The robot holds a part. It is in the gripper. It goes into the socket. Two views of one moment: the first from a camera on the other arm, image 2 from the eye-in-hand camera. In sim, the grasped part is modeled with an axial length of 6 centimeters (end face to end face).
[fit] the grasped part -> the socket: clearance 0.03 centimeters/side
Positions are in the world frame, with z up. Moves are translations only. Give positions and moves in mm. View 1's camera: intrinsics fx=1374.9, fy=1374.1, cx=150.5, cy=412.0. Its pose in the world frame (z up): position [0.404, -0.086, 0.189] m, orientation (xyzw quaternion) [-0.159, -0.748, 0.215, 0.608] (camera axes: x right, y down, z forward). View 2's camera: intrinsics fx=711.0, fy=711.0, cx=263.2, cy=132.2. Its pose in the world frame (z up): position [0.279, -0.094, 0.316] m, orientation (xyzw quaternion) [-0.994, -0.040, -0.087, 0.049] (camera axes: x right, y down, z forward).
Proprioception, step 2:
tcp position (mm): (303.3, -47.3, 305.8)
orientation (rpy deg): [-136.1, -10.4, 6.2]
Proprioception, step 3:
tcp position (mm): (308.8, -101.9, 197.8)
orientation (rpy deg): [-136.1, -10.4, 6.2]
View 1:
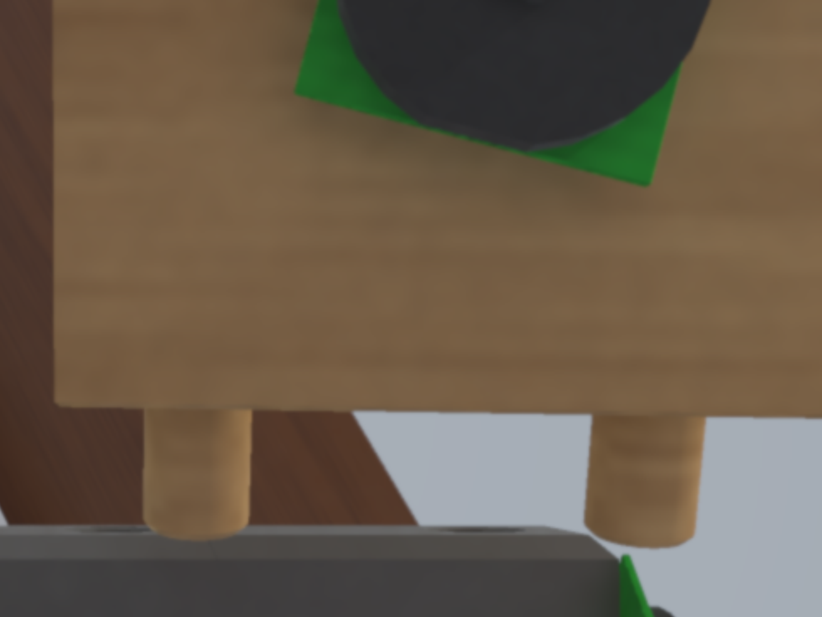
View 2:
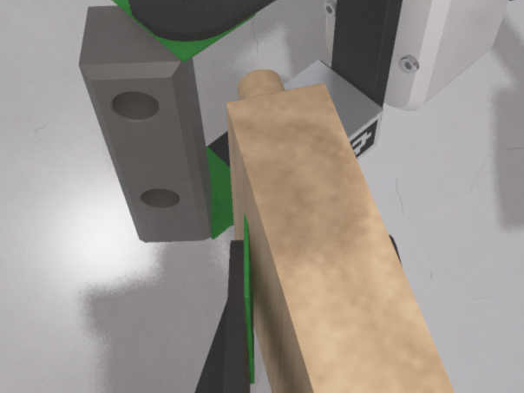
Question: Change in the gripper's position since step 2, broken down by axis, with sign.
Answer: (5.5, -54.6, -108.0)

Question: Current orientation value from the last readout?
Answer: [-136.1, -10.4, 6.2]
